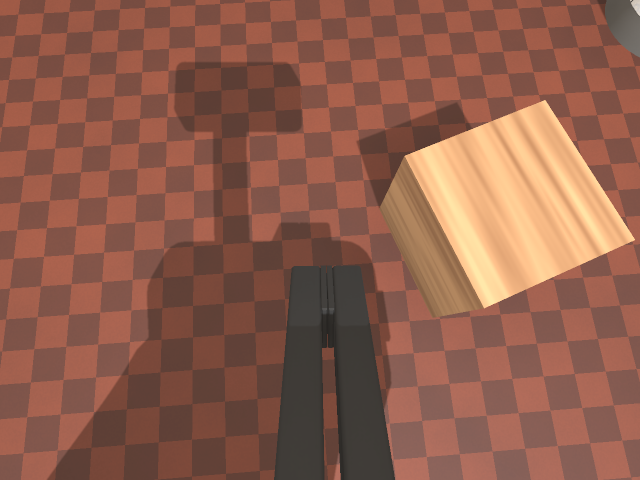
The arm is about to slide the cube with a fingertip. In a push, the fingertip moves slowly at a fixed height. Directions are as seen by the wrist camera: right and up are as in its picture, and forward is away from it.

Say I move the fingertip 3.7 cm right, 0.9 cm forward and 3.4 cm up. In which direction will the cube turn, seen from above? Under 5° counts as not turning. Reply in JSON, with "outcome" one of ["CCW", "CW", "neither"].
{"outcome": "CW"}

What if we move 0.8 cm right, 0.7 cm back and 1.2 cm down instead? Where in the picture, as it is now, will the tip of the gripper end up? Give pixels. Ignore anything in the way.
[352, 325]

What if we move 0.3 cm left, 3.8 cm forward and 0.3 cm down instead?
[317, 281]
